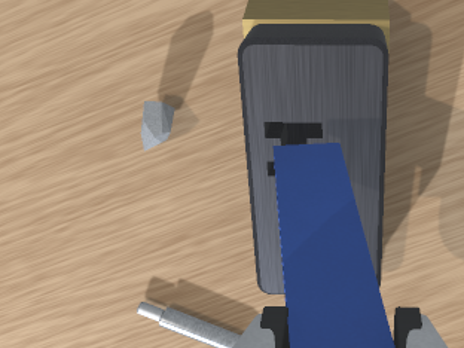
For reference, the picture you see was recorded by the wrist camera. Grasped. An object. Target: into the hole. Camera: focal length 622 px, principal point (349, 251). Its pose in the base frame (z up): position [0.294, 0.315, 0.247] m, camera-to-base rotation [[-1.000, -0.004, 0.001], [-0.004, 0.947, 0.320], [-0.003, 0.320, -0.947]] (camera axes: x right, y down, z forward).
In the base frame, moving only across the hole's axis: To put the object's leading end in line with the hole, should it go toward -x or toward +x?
+x
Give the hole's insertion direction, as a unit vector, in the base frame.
[0.00, -0.20, -0.98]
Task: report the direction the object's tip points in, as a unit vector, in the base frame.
[0.14, -0.31, -0.94]
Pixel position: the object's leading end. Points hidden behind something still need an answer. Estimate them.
(307, 172)
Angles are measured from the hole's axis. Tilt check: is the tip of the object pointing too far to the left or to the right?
left
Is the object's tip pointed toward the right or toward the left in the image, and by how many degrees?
Toward the left, 9°
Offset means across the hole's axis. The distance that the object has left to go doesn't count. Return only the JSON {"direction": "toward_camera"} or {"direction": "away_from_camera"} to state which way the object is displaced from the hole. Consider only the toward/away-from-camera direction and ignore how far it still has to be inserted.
{"direction": "toward_camera"}
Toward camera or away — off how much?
6 mm toward the camera.
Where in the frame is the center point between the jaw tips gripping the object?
(341, 341)
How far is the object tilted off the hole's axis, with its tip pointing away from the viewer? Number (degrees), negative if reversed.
-5
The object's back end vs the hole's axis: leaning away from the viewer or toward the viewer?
Away
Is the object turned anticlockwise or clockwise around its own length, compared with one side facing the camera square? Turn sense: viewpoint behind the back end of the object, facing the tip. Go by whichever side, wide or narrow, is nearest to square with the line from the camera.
Clockwise
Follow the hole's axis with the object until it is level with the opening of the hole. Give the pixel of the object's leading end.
(312, 137)
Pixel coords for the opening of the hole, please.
(294, 149)
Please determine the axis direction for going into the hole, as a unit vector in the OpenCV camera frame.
[0.00, -0.51, 0.86]
